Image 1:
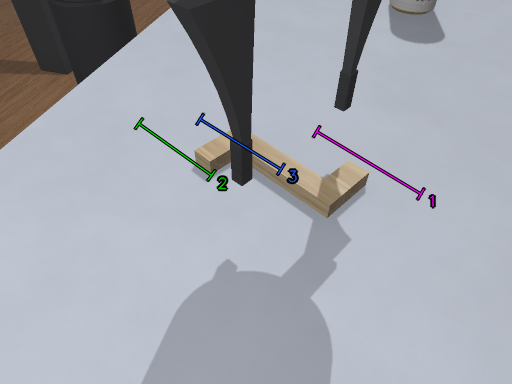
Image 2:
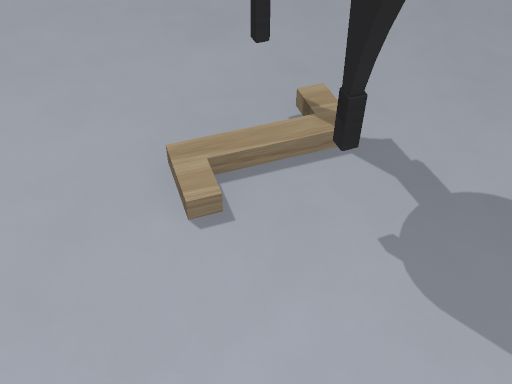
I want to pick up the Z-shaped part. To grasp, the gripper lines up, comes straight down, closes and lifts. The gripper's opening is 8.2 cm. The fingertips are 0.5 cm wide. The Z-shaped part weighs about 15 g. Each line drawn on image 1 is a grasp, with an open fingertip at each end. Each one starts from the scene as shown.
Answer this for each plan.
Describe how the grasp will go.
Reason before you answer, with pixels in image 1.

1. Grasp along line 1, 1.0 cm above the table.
Open fingertips: (316, 131) and (420, 193)
Way in: clear.
Between the pads: nothing. They close 0.5 cm to the side of it.
Answer: The fingers miss it, and close on air.

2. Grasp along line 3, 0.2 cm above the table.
Open fingertips: (200, 119) and (280, 169)
Way in: a finger hits the Z-shaped part at (279, 163).
Answer: A finger hits the Z-shaped part on the way in.
